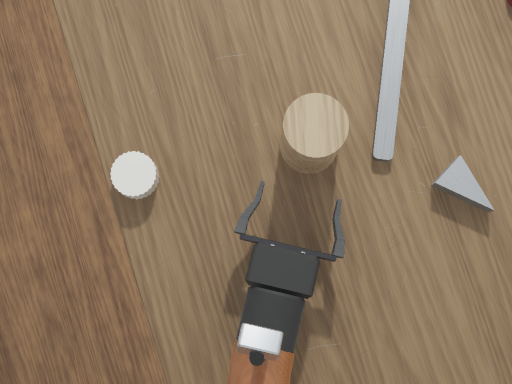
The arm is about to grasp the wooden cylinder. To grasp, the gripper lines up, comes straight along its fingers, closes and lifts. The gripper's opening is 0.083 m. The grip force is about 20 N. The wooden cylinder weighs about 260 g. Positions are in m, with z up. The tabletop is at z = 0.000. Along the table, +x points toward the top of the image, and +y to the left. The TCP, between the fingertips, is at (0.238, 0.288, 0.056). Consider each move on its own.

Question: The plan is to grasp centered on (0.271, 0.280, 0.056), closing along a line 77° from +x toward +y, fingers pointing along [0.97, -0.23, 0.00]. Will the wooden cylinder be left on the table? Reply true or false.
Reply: true

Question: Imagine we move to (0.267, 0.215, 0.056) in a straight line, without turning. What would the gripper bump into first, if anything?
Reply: The wooden cylinder
